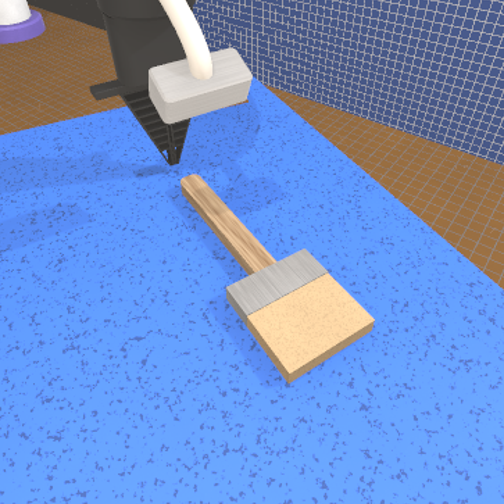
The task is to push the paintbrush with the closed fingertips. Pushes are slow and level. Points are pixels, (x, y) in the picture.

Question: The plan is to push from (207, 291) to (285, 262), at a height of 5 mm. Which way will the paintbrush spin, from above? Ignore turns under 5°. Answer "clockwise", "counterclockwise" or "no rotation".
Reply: clockwise
